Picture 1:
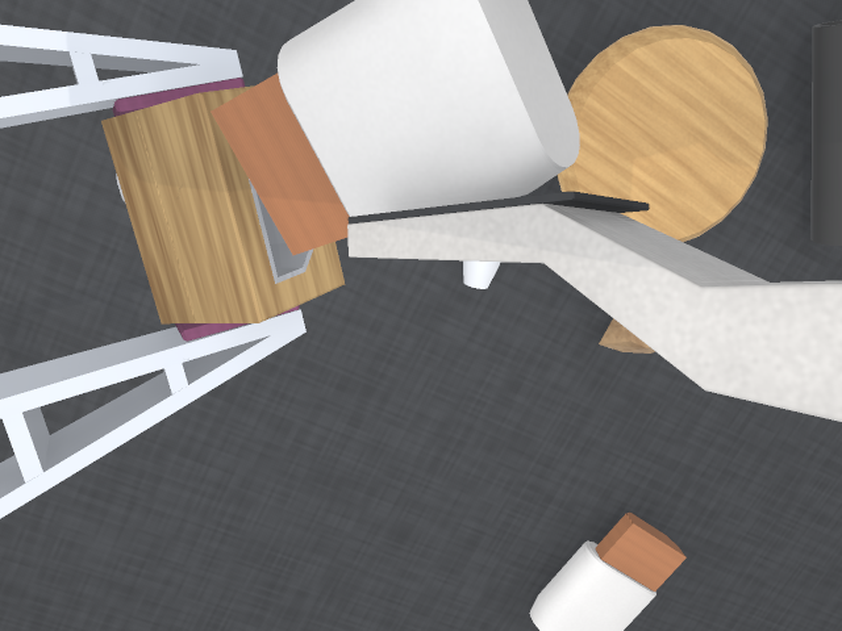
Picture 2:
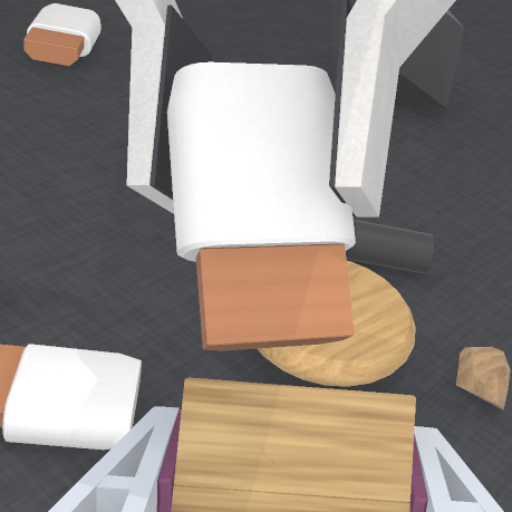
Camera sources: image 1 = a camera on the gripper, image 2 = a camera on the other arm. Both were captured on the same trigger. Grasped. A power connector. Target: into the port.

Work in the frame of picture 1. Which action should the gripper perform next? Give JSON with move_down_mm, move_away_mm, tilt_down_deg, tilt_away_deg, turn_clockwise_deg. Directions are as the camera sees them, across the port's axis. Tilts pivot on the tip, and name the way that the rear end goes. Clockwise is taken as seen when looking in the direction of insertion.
{"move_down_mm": 3.8, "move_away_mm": 7.4, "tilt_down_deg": 10, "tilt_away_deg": 0, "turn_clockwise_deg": 12}

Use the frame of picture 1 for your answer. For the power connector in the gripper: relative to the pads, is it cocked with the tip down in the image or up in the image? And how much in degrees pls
10° down
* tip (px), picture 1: (270, 174)
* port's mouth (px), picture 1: (280, 198)
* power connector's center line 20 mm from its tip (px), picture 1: (367, 131)
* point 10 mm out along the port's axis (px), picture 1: (325, 191)
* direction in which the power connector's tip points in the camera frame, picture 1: [-0.76, 0.18, 0.62]
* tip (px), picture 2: (276, 344)
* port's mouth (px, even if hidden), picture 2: (299, 389)
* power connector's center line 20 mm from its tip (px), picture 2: (265, 223)
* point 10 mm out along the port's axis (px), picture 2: (303, 330)
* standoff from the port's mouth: 7 mm
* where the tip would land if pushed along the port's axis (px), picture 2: (273, 385)
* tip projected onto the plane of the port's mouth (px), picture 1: (241, 179)
